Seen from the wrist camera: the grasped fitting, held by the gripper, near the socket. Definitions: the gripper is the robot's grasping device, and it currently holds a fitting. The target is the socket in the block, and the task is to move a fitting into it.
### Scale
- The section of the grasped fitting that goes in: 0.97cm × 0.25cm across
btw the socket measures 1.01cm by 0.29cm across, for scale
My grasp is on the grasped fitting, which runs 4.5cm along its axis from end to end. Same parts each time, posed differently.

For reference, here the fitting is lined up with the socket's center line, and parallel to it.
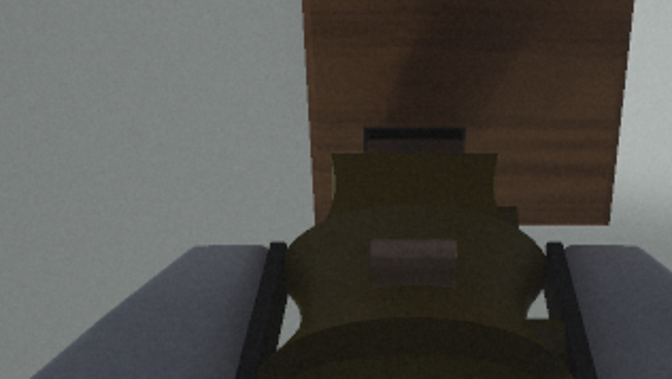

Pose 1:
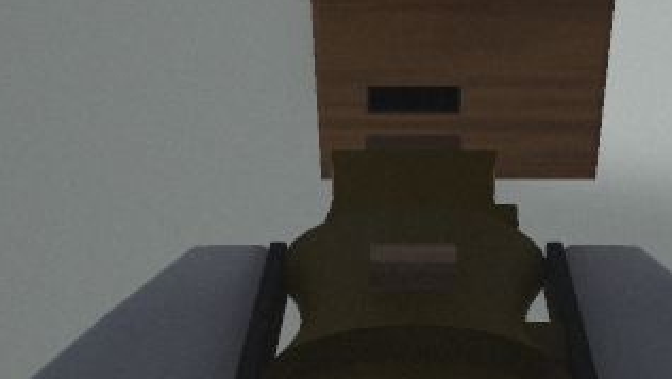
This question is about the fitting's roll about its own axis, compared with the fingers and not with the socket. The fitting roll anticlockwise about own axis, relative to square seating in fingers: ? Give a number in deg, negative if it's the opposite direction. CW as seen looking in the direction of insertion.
0.0

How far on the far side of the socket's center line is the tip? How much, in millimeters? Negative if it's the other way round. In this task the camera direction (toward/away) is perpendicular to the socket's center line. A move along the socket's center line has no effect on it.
0.2

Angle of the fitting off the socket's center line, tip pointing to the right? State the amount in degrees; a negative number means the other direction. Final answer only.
-0.1

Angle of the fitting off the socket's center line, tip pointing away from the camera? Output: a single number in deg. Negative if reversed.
0.0
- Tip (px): x=413, y=144

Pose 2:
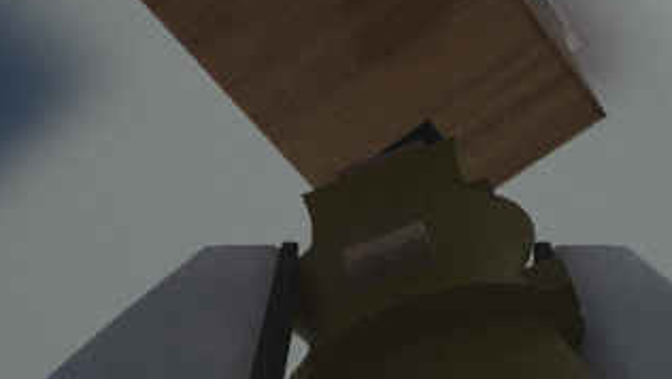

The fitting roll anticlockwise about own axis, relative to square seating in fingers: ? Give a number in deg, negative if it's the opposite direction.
19.8

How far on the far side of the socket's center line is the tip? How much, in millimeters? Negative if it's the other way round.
-3.8

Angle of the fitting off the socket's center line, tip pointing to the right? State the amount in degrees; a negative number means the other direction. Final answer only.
-4.9

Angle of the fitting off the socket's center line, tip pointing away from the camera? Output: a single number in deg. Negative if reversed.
3.1
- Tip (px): x=383, y=164

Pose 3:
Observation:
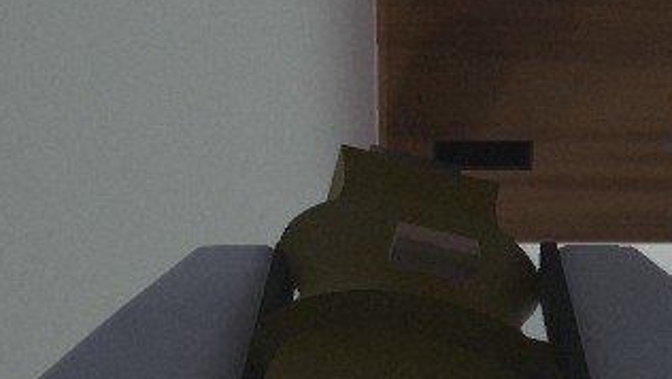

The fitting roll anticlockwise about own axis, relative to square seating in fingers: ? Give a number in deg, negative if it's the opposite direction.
-15.4

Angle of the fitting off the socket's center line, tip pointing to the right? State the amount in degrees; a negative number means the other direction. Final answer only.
0.0

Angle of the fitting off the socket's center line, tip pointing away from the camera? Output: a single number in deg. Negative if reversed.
0.0
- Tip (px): x=412, y=164

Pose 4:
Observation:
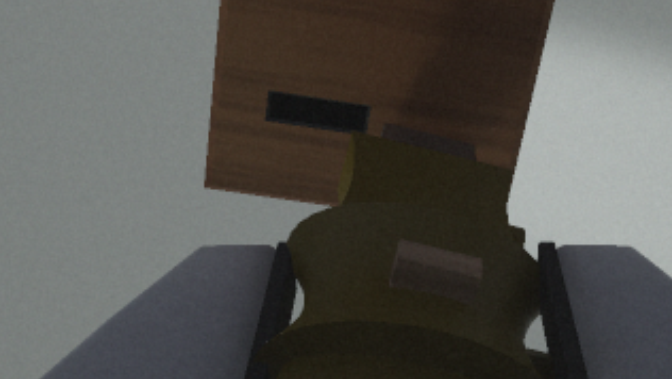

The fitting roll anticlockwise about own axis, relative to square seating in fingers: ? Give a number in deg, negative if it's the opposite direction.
-14.5

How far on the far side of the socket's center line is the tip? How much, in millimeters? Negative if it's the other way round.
1.5

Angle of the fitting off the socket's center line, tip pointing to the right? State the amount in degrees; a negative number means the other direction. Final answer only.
2.5

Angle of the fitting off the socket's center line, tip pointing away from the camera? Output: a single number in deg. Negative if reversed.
-5.8
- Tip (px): x=427, y=143

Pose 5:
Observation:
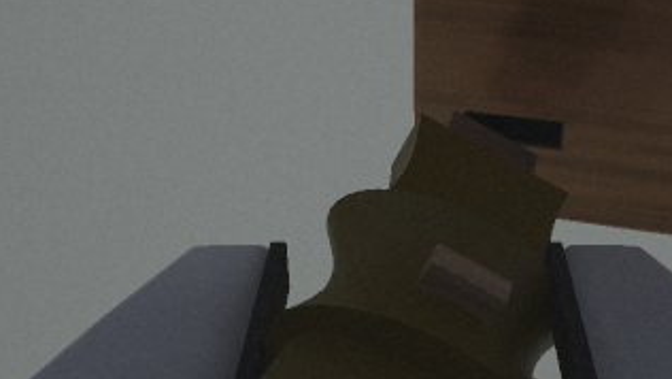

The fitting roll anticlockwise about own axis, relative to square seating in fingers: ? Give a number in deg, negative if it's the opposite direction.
-25.4

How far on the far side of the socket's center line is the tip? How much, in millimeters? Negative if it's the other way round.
-0.3

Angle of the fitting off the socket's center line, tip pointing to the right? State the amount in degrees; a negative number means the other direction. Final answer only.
-1.7

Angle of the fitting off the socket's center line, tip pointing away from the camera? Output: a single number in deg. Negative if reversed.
-1.5
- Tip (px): x=491, y=140

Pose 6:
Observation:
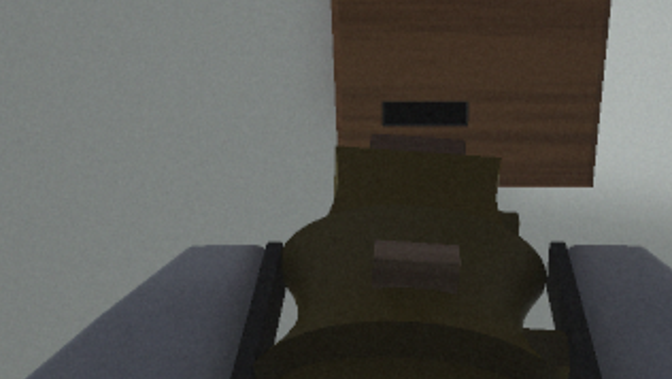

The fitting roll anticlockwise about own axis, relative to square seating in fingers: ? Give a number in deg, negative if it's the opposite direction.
-3.9

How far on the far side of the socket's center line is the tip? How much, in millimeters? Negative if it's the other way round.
-4.6

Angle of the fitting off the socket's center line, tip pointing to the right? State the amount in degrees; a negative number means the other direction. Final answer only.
1.2

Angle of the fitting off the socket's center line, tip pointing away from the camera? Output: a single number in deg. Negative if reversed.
-1.0
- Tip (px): x=417, y=146

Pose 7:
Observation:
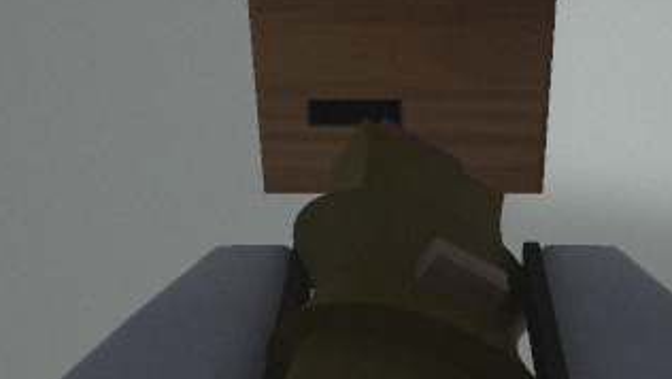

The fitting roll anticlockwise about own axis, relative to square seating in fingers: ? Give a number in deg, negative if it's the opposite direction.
-31.9

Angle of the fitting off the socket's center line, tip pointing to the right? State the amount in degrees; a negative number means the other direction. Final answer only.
0.0

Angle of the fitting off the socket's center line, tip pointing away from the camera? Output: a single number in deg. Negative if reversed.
-0.7
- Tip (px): x=417, y=147
